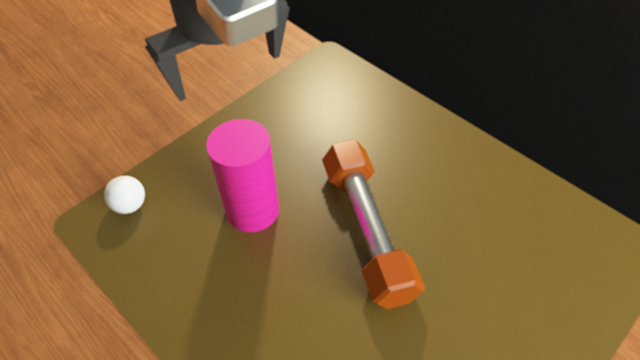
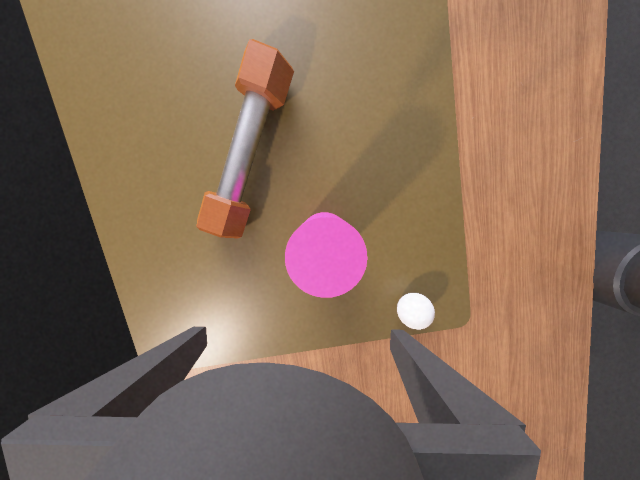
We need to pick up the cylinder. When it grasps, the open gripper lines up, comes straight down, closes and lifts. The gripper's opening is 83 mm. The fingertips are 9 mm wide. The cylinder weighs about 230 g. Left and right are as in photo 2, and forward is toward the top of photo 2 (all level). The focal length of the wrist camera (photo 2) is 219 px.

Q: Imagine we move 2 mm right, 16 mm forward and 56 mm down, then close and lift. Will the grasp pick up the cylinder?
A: Yes.

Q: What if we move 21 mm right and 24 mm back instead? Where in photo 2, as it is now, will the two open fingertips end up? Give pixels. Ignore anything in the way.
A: (254, 382) and (432, 385)

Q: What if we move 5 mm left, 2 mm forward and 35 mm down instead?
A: (227, 299) and (364, 301)

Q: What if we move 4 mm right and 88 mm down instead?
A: (265, 275) and (362, 276)

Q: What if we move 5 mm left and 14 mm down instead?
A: (211, 319) and (372, 322)

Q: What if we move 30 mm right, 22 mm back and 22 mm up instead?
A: (260, 426) and (488, 431)

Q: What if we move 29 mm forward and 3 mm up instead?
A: (198, 275) and (396, 278)

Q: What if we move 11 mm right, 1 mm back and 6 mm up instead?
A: (224, 345) and (419, 349)

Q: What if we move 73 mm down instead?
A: (255, 280) and (361, 282)
